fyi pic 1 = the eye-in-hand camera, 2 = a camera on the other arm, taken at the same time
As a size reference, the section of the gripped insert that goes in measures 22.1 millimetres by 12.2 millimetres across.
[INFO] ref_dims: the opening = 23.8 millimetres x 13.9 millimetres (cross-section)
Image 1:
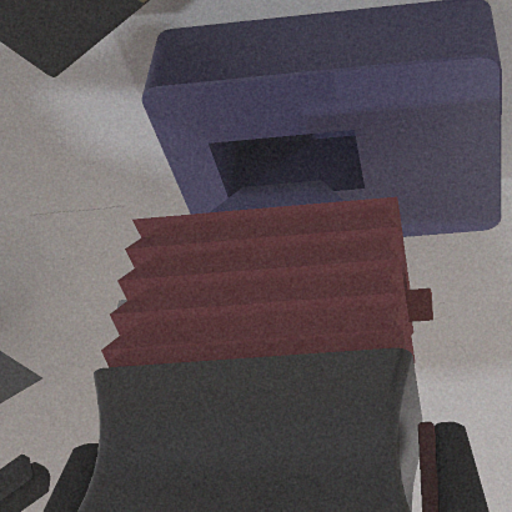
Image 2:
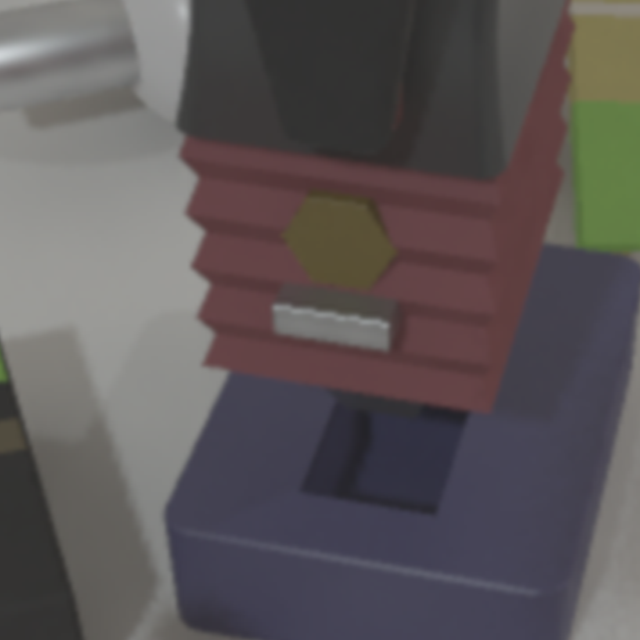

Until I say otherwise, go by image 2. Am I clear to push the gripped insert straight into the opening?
Yes. It's lined up and straight, so push it straight in.
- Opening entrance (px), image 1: (288, 166)
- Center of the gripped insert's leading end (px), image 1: (286, 198)
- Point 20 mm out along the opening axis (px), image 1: (281, 262)
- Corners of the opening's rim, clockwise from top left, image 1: (208, 143), (354, 129), (365, 188), (229, 200)
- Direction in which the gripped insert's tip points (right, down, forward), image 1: [-0.01, -0.76, 0.65]
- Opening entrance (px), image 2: (395, 425)
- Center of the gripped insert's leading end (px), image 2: (395, 372)
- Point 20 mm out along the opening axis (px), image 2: (394, 266)
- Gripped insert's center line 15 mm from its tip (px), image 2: (394, 248)
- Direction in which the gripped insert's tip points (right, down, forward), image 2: [-0.03, 0.66, 0.75]
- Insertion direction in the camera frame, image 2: [-0.03, 0.66, 0.75]
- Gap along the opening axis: 7.1 mm
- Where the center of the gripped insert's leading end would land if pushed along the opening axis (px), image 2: (395, 425)
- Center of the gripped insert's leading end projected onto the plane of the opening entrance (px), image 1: (288, 166)
